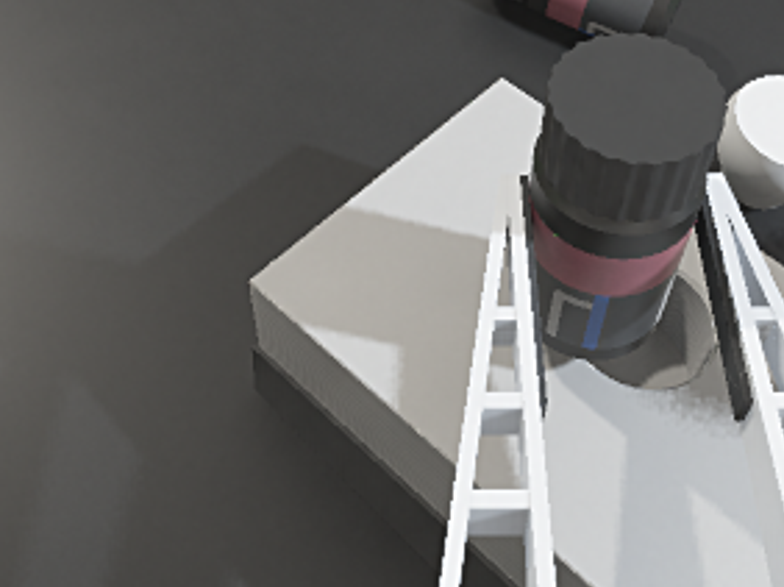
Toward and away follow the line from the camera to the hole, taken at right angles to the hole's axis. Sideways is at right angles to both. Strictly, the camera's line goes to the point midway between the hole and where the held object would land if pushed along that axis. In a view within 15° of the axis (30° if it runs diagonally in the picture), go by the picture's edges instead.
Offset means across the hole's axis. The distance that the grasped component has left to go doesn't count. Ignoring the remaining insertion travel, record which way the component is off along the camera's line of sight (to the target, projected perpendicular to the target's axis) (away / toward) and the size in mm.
Toward, 4.4 mm

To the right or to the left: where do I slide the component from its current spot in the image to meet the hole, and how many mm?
To the right, 9.6 mm

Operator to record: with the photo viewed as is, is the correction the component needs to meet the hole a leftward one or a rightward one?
Rightward

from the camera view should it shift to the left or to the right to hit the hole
to the right

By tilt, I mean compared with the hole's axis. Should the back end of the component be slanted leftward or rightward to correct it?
It should be slanted rightward.
